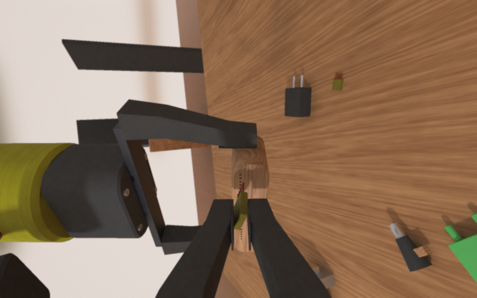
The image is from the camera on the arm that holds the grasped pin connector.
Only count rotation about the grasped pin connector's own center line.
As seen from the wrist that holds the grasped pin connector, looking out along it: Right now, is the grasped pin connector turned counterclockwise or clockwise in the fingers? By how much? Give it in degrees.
17° clockwise
